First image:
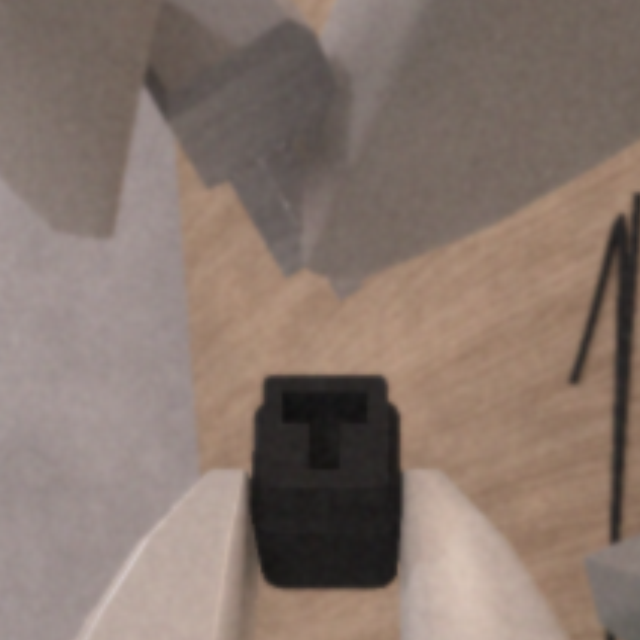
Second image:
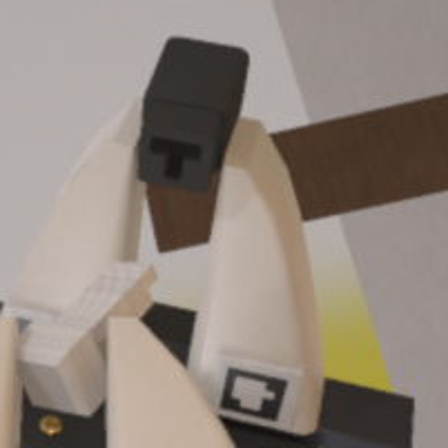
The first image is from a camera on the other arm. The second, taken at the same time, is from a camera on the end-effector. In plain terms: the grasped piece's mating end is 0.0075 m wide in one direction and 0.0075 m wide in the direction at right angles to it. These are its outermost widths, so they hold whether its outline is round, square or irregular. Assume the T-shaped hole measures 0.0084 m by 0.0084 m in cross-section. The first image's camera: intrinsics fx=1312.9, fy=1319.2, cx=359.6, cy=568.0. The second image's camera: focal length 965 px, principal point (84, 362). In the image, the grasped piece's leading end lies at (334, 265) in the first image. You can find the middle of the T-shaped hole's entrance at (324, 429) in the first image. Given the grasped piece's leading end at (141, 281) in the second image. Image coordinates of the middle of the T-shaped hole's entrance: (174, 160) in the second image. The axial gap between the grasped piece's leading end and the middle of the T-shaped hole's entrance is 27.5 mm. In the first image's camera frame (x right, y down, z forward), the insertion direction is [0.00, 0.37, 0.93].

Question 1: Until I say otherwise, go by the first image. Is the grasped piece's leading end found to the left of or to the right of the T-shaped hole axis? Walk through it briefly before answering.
Tip at (334, 265), T-shaped hole at (324, 429)
Gap along the axis ≈ 27.5 mm
Pushed straight in, it lands at (339, 432)
Its miss has a component of 14.3 px right
Scale that way ≈ 10.25 px/mm
Offset = 14.3 / 10.25 = 1.4 mm
Answer: right
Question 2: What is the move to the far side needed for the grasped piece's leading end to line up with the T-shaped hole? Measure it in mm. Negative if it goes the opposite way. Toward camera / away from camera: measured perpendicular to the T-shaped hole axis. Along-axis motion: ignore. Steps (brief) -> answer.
The first image: tip at (334, 265), T-shaped hole at (324, 429)
The second image: tip at (141, 281), T-shaped hole at (174, 160)
Let g be the gap along the axis, d the offset away from the first image's camera, and s the offset to the right in the first image
s ≈ 1.4 mm
In the first image it looks 12.6 mm out along the axis: 0.47 g + 0.88 d - 0.01 s = 12.6
In the second image it looks 18.4 mm out along the axis: 0.67 g - 0.72 d - 0.17 s = 18.4
Solving: g = 27.5 mm, d = -0.3 mm
Answer: 0.3
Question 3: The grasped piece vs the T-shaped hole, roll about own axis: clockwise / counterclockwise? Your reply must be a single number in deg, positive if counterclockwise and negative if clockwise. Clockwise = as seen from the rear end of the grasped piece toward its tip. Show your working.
Across its tip, its midline runs from (292, 291) to (375, 240)
Matched to the T-shaped hole, that would run from (289, 274) to (379, 256)
So it's rolled about 26° counterclockwise
Answer: 26
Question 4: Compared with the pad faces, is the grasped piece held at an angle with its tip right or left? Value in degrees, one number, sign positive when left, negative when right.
-34
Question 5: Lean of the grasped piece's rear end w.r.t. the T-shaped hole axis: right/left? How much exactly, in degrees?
18° left
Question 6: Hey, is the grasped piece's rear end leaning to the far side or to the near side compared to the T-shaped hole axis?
far side
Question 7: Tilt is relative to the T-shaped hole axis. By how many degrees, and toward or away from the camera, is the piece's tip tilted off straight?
5 degrees, toward the camera.
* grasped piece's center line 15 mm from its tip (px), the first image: (263, 131)
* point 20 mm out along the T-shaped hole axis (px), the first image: (318, 316)
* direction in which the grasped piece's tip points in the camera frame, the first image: [0.31, 0.41, 0.86]
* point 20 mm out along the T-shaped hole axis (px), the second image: (144, 243)
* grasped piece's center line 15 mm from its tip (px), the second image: (85, 341)
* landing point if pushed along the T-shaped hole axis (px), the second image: (182, 163)
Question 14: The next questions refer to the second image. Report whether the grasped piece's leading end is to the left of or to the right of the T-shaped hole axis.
right
